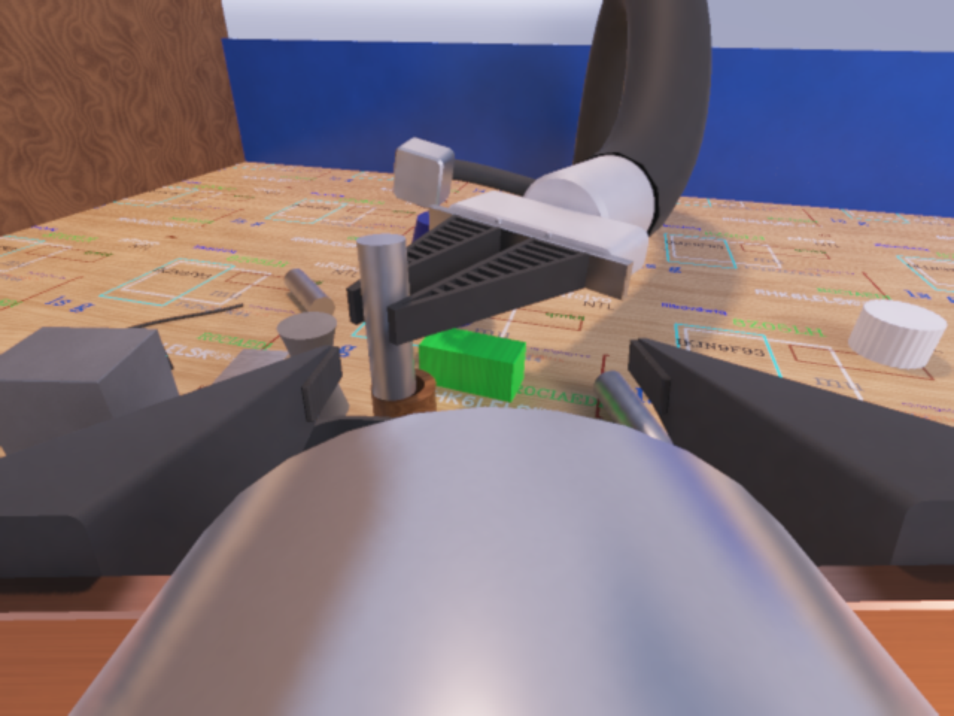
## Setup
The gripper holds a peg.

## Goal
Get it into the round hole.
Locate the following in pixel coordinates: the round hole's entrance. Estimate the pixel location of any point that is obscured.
(403, 384)

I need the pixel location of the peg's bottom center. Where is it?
(394, 389)

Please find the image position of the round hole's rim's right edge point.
(424, 383)

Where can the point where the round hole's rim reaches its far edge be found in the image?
(402, 373)

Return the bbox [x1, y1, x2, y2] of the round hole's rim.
[381, 373, 424, 397]

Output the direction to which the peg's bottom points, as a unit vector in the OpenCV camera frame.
[0.01, 0.90, 0.43]

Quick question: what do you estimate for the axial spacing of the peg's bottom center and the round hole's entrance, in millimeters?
1.2 mm

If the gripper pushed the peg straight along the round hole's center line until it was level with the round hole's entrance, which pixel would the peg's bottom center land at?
(394, 391)

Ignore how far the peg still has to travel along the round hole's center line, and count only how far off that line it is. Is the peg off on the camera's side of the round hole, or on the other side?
the camera's side

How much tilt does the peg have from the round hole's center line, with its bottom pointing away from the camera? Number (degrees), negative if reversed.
-6

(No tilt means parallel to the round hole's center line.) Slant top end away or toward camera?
toward

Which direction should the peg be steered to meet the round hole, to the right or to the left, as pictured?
It should be steered to the right.

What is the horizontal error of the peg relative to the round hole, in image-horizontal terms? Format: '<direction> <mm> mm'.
left 4.5 mm

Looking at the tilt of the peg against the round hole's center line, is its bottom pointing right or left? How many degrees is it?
Right, 1 deg

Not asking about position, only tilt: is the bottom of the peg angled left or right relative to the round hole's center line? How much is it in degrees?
Right, 1 deg

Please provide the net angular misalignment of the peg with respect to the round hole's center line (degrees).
6 deg
